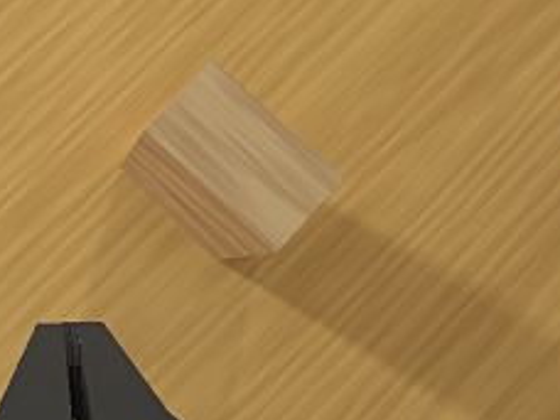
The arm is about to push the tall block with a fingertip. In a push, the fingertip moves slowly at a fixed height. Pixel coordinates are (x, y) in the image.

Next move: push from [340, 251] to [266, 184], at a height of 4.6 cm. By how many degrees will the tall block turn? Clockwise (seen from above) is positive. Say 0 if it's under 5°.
-10
